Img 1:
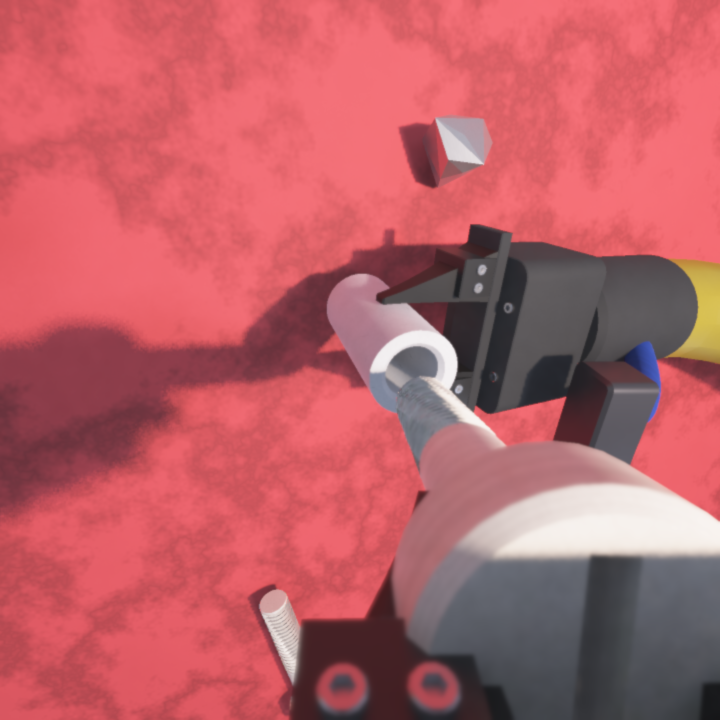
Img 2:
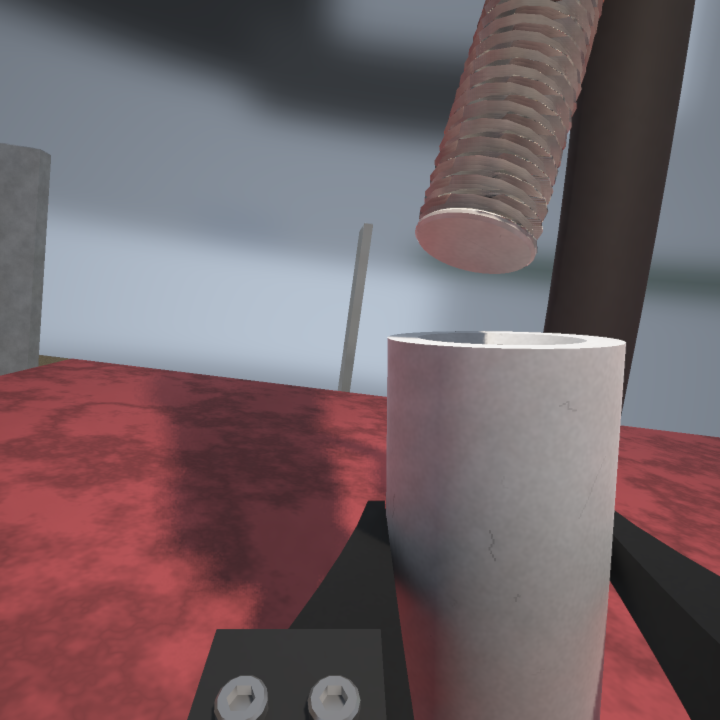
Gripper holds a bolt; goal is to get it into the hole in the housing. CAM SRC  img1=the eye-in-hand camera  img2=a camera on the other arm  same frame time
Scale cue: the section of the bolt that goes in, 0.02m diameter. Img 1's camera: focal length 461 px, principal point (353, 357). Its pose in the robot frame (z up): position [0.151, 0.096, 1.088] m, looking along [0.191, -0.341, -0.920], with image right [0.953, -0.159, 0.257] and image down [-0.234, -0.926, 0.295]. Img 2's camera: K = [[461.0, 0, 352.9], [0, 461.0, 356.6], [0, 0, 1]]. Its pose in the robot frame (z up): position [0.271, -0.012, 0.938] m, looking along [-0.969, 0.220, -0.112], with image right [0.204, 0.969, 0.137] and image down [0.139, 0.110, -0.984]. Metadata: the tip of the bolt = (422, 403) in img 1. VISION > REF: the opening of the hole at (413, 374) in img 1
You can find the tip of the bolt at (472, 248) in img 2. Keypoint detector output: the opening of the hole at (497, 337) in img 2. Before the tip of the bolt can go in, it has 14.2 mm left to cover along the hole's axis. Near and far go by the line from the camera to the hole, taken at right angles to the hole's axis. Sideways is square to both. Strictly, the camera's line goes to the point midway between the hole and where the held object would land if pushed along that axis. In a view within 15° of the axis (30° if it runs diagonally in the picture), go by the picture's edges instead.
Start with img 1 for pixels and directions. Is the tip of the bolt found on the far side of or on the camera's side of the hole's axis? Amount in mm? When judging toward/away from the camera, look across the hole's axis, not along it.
Far side, 2 mm
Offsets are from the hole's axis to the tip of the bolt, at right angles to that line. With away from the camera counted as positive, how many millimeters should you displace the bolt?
-2 mm
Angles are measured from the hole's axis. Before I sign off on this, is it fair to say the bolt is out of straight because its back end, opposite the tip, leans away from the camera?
No
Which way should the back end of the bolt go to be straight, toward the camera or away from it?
Away from the camera, by 24°.
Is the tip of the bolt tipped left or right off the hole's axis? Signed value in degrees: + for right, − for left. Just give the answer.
+1
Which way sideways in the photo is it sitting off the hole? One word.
left
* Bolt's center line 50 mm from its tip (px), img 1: (452, 448)
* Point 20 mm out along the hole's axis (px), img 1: (435, 400)
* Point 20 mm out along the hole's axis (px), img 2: (502, 209)
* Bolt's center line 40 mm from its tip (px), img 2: (531, 40)
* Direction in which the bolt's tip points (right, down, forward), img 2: [-0.30, 0.94, -0.16]
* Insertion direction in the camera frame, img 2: [0.00, 0.99, 0.12]
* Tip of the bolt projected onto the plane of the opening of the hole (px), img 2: (469, 337)
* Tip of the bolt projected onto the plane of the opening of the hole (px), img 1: (408, 384)
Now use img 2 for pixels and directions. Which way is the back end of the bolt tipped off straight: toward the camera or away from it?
The back end is tipped away from the camera.
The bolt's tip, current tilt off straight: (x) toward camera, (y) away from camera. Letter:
x
